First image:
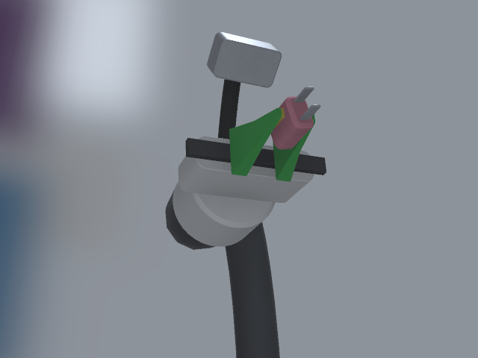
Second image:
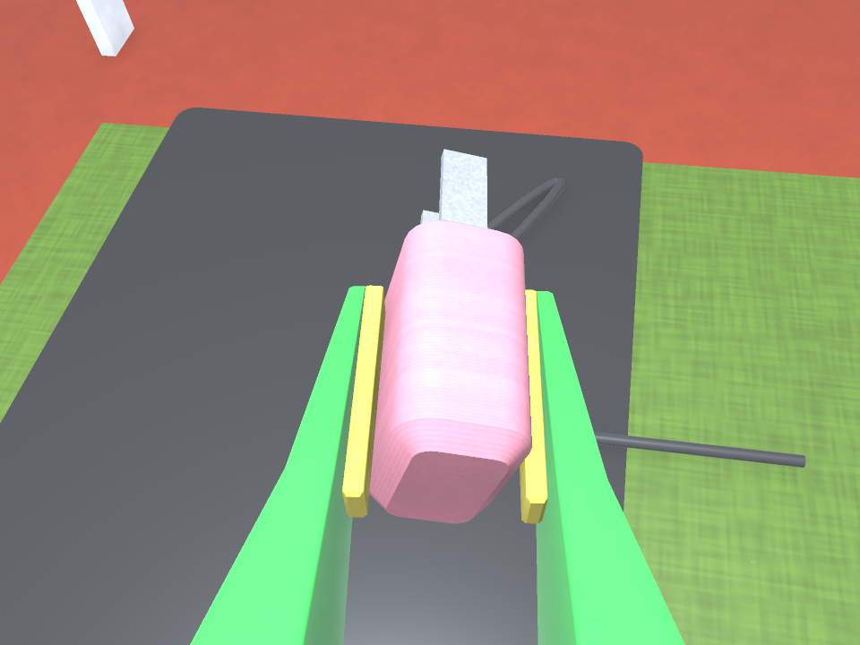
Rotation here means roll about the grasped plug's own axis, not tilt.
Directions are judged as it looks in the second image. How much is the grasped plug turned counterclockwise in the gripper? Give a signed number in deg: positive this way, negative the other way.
-14
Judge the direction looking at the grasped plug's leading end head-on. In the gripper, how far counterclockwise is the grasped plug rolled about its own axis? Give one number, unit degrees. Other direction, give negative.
14
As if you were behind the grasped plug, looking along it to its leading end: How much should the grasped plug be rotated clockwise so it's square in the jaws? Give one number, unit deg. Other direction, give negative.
-14
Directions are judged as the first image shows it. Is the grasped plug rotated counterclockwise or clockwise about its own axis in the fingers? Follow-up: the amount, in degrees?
Counterclockwise, 14°
